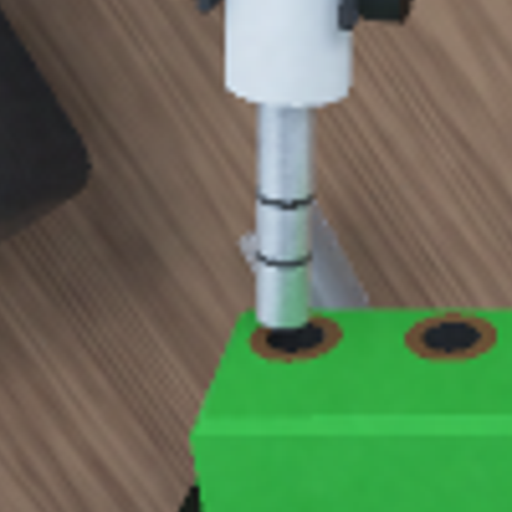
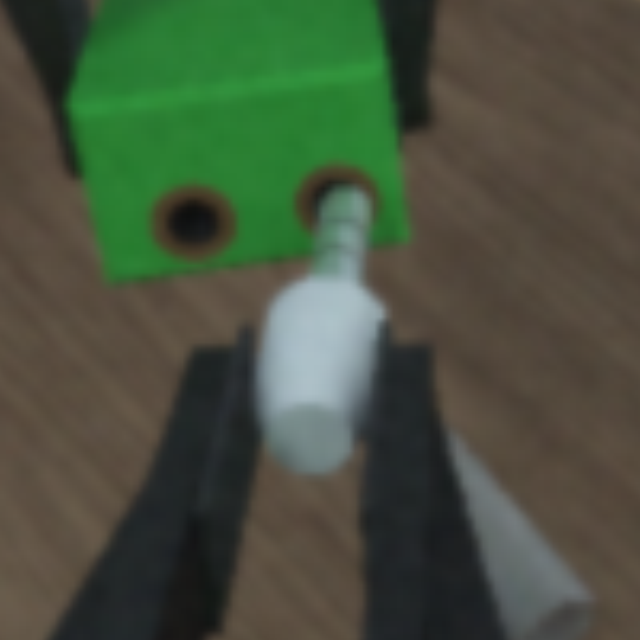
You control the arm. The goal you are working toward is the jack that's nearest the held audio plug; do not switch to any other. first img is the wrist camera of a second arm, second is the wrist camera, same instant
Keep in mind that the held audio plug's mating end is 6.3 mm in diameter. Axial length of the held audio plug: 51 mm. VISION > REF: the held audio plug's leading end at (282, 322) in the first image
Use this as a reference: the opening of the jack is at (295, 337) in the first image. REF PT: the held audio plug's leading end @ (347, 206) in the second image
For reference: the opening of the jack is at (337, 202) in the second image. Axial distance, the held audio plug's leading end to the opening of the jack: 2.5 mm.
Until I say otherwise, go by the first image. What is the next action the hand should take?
Swing the held audio plug's tail end 6.9° to the left, pivoting on its tip. Shift the held audio plug 1 mm to the right. Then slide it straight in.
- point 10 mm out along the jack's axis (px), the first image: (287, 264)
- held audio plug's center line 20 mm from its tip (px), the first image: (286, 168)
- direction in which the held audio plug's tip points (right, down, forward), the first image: [-0.11, 0.87, 0.48]
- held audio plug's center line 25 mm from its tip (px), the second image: (330, 305)
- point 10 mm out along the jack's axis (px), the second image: (340, 237)
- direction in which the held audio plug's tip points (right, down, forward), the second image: [0.02, -0.41, 0.91]
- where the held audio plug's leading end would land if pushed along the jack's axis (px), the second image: (346, 197)
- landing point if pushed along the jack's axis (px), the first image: (285, 339)
